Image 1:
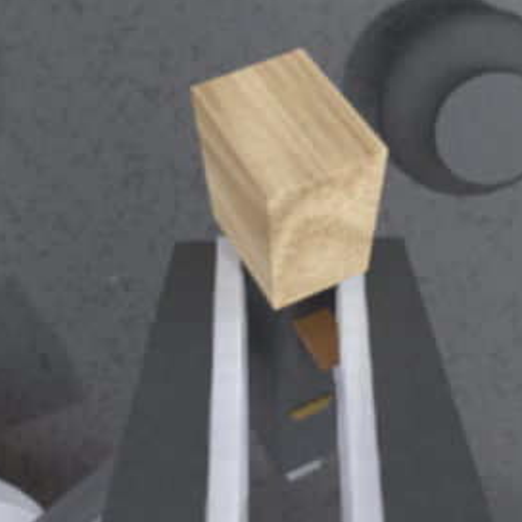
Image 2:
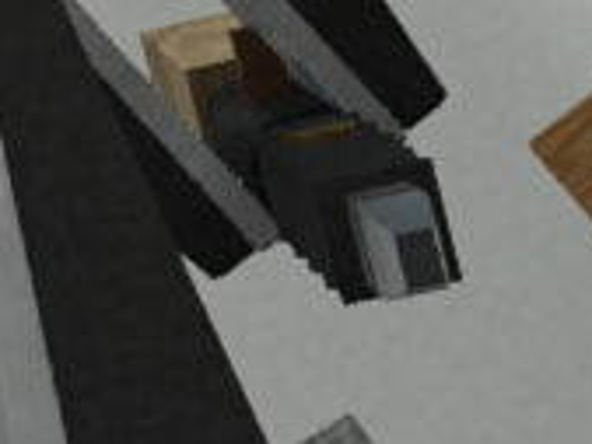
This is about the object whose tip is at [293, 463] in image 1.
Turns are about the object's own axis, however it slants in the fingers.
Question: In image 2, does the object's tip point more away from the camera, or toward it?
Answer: Toward
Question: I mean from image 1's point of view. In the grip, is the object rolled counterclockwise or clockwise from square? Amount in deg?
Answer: 26.9 degrees counterclockwise
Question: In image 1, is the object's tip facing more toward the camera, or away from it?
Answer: Away
